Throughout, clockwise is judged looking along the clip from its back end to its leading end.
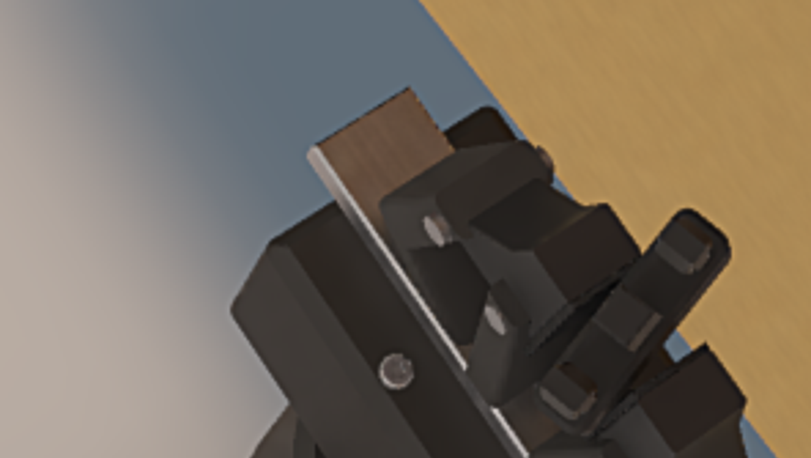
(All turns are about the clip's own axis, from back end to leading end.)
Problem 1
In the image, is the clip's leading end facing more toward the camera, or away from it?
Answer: toward

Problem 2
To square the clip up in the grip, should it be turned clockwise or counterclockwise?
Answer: counterclockwise
